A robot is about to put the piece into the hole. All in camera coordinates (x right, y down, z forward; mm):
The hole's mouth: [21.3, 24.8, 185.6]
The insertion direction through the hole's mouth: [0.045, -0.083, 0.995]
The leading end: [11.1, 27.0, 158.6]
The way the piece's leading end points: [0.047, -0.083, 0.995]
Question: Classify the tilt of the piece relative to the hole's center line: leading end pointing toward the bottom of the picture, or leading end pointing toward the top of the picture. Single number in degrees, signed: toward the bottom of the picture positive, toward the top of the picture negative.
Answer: 0
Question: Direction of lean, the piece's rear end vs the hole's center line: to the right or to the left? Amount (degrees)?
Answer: 0°
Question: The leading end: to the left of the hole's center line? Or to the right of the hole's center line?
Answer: Left
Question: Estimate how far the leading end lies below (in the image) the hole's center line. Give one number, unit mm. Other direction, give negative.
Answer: 0
